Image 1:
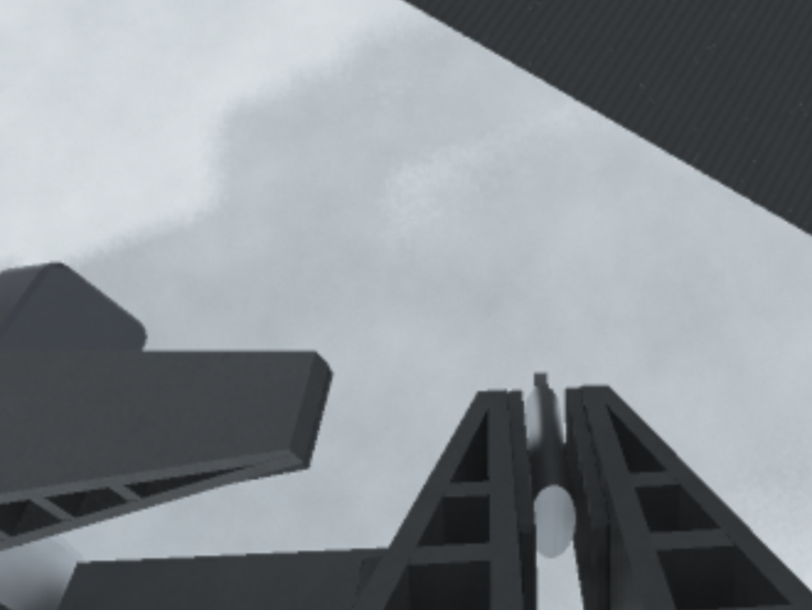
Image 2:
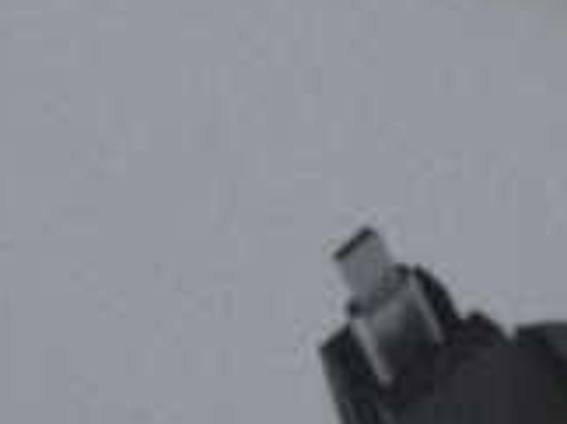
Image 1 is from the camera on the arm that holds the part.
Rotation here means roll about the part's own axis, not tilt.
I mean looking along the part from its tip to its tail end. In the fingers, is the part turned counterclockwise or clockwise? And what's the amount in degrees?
3 deg counterclockwise
